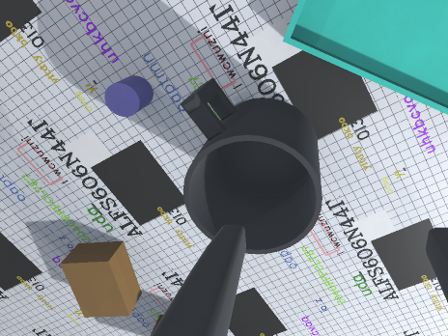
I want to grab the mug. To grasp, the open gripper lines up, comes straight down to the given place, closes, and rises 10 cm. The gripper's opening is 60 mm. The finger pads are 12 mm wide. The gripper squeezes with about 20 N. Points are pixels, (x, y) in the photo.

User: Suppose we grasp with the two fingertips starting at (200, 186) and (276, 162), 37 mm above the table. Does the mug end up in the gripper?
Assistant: Yes.
